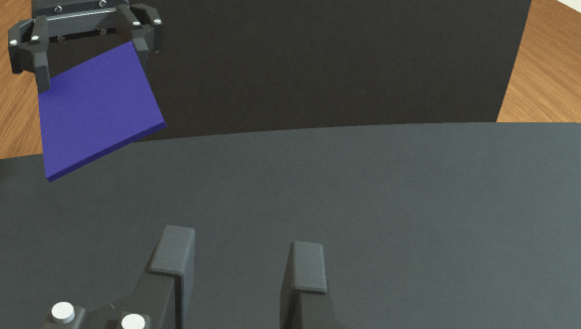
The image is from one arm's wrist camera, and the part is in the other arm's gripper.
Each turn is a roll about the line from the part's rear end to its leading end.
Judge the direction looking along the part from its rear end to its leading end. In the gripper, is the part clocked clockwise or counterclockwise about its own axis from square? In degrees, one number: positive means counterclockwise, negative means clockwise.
-19
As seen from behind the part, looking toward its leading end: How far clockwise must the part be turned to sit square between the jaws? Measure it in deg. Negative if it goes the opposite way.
-19
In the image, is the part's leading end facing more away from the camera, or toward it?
toward
